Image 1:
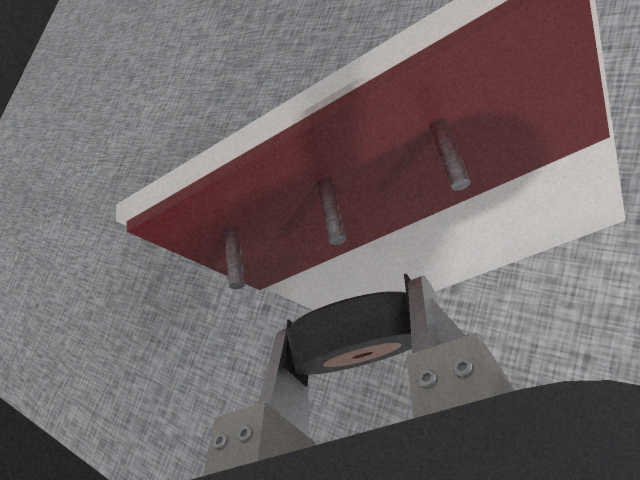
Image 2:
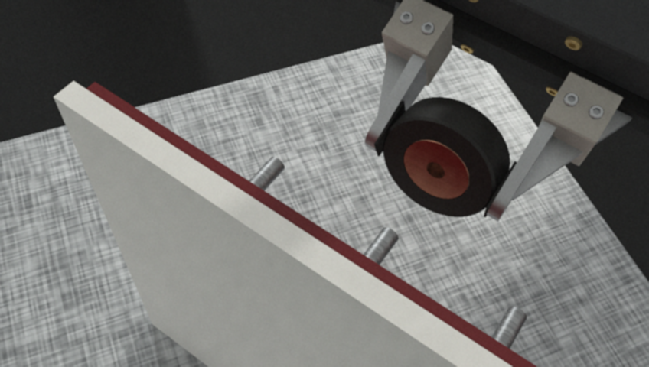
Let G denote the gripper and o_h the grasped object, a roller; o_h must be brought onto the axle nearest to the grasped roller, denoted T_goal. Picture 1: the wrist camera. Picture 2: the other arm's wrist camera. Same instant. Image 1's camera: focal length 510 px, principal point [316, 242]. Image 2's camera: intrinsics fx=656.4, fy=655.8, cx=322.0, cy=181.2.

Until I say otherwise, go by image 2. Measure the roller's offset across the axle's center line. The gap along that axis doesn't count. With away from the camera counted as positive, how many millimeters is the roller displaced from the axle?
-2 mm

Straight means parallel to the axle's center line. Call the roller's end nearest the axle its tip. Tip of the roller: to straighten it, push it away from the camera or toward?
Away

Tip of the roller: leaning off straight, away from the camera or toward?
Toward
